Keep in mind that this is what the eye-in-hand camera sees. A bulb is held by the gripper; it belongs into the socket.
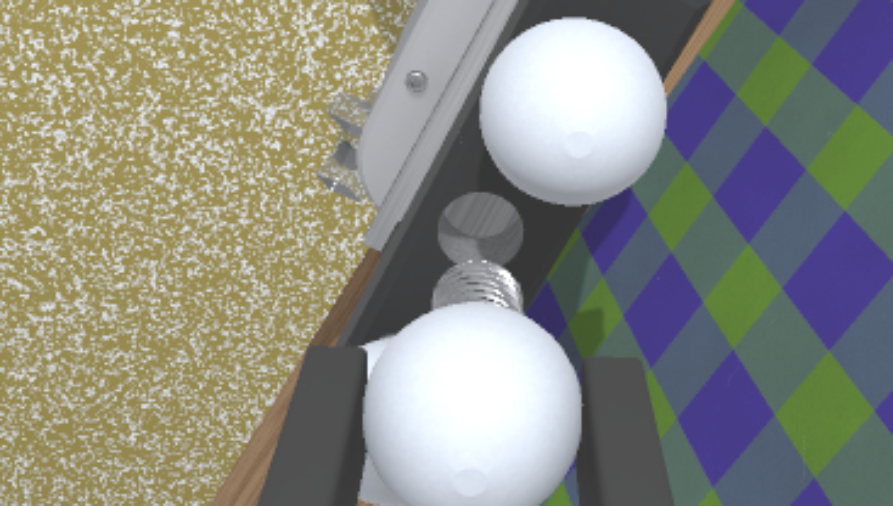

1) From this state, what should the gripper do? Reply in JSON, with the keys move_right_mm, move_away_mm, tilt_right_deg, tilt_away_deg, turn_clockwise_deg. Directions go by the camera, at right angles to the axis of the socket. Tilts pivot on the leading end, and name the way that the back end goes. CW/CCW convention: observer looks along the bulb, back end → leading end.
{"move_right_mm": 0.0, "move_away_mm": 0.0, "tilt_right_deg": 0, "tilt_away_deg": 0, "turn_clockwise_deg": 0}
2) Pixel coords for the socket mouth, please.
[480, 232]
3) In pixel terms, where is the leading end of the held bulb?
[477, 298]
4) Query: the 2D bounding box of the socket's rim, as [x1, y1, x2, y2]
[437, 192, 523, 270]
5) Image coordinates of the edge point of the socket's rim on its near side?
[482, 192]
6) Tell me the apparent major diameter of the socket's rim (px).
86 px
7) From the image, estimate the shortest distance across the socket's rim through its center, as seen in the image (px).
78 px
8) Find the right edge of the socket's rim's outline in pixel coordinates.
[523, 233]
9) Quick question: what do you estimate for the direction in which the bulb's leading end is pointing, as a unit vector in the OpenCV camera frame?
[-0.02, -0.39, 0.92]
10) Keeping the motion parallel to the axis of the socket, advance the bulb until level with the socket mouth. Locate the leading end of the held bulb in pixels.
[480, 231]
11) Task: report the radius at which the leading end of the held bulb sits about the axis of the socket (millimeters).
0.0 mm
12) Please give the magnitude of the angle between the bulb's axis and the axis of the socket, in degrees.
0 degrees
